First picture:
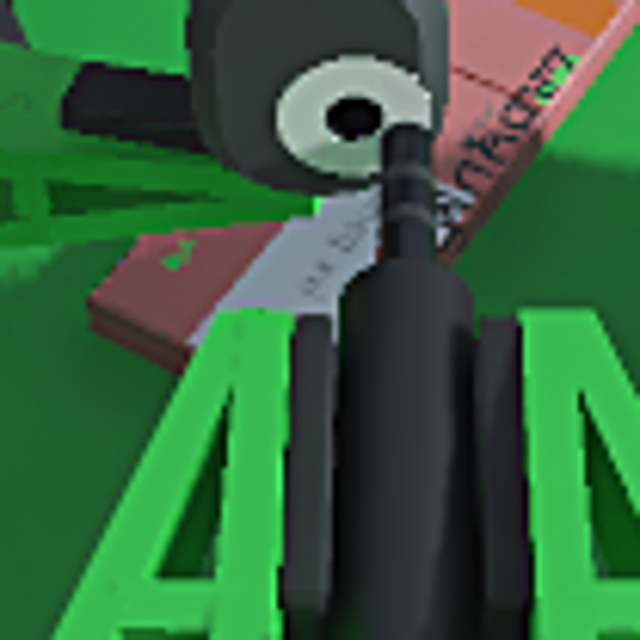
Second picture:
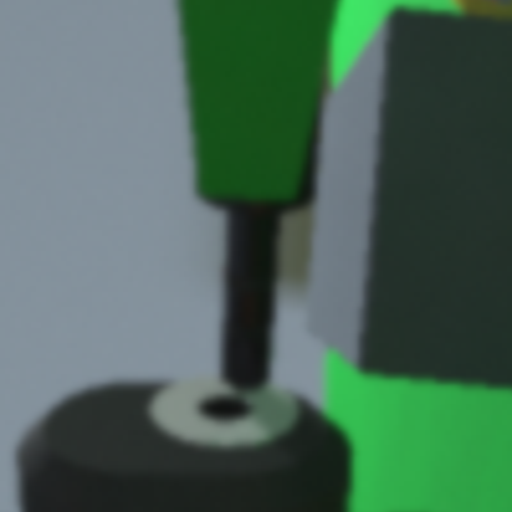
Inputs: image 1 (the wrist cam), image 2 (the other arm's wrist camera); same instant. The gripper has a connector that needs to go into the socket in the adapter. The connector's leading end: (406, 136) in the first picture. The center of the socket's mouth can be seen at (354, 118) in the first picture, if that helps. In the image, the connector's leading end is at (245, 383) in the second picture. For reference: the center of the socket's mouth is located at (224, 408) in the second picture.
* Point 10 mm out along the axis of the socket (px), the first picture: (358, 231)
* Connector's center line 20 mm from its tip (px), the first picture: (405, 384)
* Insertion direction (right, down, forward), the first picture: [-0.03, -0.76, 0.64]
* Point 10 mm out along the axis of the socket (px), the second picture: (226, 268)
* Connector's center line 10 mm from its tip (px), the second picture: (252, 248)
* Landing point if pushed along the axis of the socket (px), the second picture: (245, 386)
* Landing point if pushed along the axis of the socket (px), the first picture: (406, 133)
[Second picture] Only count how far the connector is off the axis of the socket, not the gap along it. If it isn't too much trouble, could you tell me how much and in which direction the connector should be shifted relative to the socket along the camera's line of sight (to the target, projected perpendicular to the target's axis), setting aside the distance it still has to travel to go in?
3.3 mm toward the camera
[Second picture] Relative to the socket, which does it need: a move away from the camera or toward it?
toward
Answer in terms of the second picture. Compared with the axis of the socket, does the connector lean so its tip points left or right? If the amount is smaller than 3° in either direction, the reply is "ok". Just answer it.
ok
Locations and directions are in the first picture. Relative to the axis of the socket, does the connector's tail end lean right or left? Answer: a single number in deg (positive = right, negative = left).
-3
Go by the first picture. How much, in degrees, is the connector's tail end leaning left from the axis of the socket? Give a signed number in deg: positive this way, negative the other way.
3
